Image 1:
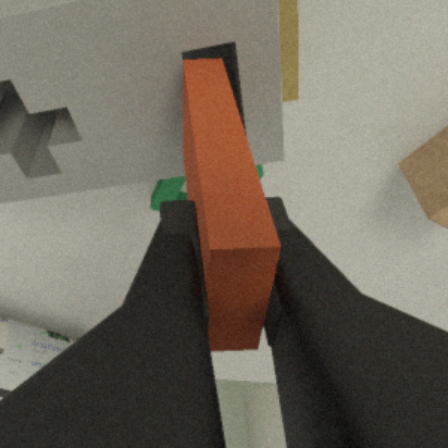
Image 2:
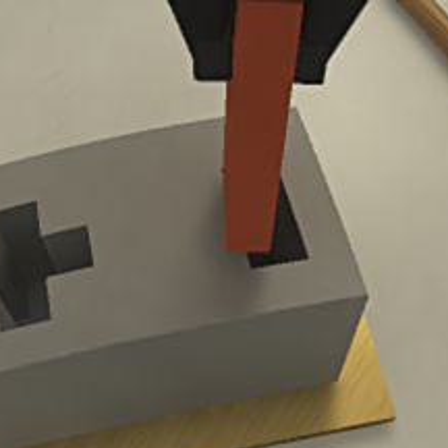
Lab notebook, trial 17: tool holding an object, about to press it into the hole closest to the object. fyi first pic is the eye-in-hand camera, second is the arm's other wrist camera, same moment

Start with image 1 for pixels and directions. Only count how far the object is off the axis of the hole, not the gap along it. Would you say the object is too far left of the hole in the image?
Yes

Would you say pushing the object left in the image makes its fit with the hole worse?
Yes

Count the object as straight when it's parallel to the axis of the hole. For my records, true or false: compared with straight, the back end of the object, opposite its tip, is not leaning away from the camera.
True

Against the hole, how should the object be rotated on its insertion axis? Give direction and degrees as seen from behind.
Anticlockwise 11.5°

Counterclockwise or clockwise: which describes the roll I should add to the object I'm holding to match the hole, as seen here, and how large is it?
Counterclockwise, 11.5°.

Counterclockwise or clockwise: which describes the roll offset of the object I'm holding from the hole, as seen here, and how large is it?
Clockwise, 11.5°.

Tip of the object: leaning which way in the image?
Left

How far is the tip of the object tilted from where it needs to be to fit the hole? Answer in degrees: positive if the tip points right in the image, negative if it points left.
-3.4°
